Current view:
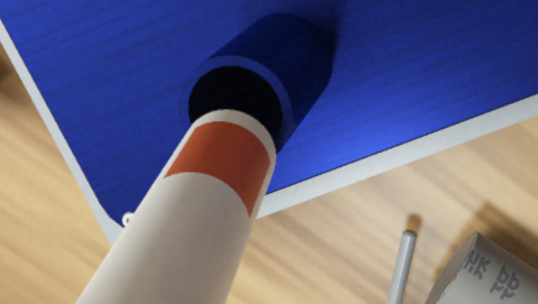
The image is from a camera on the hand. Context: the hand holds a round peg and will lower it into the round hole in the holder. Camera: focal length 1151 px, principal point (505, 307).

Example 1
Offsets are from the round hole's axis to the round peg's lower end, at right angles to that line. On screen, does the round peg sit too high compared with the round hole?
No
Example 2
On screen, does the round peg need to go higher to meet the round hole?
Yes
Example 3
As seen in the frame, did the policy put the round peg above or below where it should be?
Below
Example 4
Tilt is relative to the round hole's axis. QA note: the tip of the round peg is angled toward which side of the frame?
Left
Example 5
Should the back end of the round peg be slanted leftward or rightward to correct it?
It should be slanted leftward.
